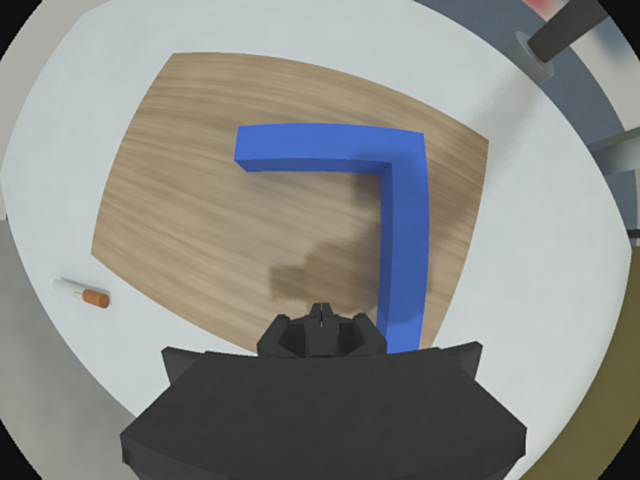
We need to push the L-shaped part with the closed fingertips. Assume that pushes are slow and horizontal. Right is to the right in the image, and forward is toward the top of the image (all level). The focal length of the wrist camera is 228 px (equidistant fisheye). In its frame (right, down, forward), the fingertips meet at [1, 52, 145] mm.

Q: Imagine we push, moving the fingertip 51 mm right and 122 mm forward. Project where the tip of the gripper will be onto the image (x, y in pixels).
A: [393, 140]

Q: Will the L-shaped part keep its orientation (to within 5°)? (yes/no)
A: yes
